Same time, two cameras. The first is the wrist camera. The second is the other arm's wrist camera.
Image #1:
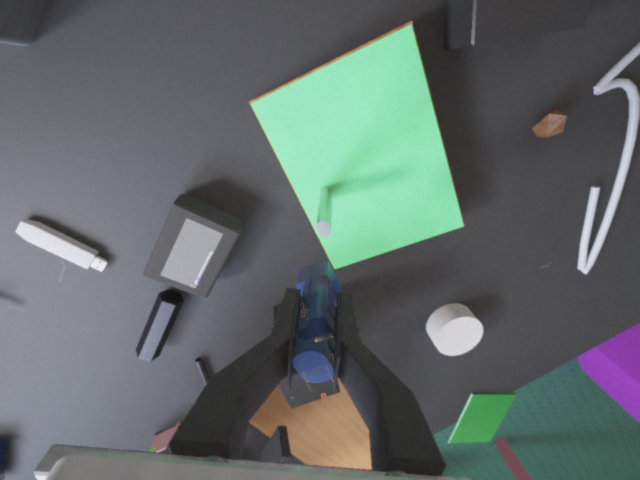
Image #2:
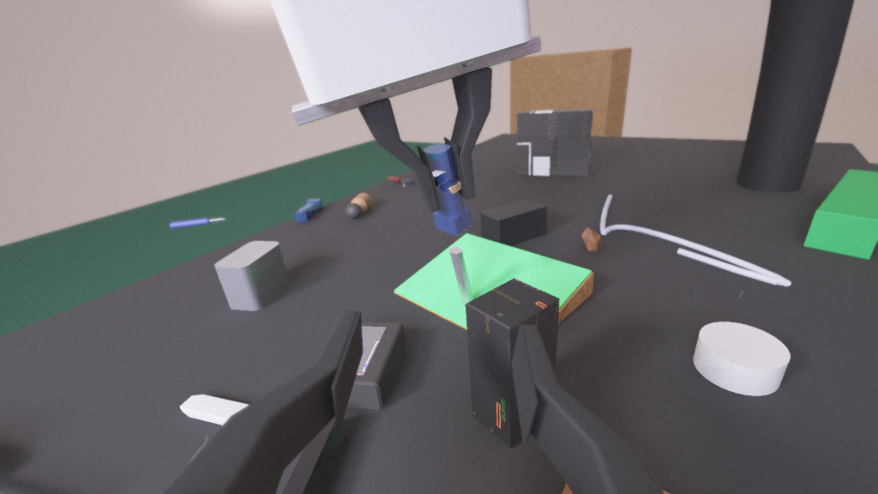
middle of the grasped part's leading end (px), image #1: (320, 278)
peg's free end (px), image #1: (323, 229)
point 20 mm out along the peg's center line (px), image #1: (321, 253)
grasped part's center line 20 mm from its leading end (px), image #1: (317, 313)
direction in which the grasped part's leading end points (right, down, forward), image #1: [0.04, -0.51, 0.86]
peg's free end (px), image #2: (455, 250)
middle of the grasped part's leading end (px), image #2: (454, 226)
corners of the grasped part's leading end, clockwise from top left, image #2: (436, 229), (452, 218), (473, 223), (457, 236)
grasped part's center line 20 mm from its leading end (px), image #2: (446, 192)
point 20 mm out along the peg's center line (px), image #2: (448, 220)
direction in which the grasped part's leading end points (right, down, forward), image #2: [0.22, 0.80, 0.55]
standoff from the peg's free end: 0.021 m
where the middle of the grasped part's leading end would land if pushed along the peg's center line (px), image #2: (462, 259)
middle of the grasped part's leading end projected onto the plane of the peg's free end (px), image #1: (322, 250)
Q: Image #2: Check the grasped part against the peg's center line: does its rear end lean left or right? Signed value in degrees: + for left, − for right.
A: 0
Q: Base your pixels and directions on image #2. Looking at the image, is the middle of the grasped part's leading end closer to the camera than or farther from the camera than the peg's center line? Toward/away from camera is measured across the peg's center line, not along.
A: closer
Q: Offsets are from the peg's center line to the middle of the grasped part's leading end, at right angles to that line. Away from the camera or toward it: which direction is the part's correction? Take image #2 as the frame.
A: Away from the camera.
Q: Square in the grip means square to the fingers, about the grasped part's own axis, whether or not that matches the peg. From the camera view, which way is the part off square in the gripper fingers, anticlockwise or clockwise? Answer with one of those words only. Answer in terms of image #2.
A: anticlockwise
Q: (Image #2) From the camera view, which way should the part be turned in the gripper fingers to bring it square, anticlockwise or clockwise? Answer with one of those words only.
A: clockwise
